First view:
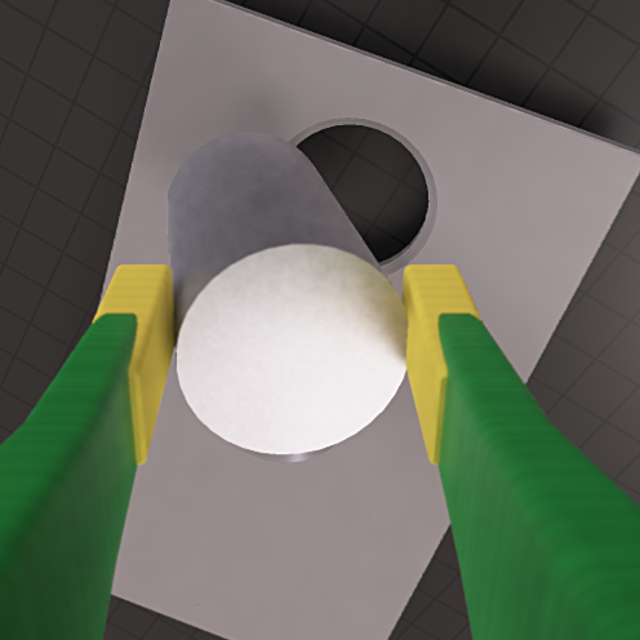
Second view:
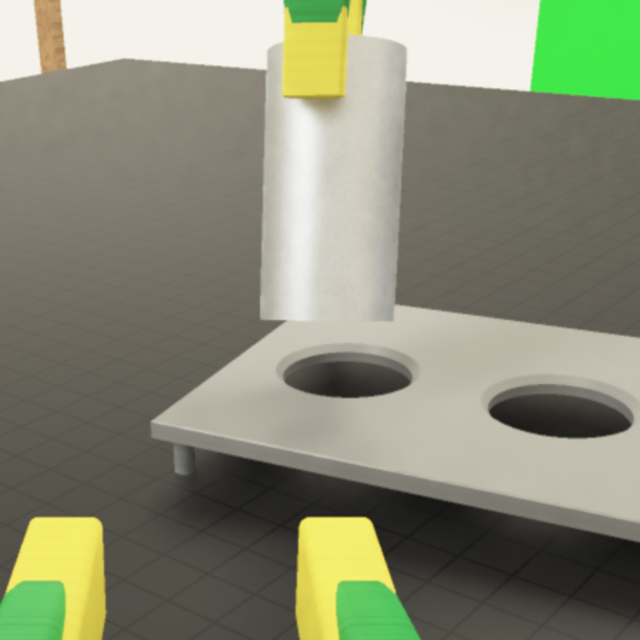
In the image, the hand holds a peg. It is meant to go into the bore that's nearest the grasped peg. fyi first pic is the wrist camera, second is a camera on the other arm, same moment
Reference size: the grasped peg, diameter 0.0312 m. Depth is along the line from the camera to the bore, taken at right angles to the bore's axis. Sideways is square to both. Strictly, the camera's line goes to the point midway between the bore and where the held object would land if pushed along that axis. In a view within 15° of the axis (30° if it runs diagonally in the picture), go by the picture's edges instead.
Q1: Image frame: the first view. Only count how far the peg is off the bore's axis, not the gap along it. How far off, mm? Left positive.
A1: 17.9 mm

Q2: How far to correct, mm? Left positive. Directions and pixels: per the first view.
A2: -17.9 mm

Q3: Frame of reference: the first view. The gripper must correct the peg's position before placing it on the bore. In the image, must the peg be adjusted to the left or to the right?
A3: To the right

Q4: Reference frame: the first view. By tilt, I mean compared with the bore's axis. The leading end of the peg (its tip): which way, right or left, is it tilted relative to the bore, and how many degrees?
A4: Left, 17°

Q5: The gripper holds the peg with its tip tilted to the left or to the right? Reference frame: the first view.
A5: The tip is tilted to the left.

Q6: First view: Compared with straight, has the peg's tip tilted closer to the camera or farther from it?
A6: Farther from the camera.

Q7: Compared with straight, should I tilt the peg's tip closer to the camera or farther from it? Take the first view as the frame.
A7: Closer to the camera.

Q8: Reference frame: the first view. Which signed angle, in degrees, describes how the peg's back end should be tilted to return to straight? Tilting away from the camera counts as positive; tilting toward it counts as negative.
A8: +9°
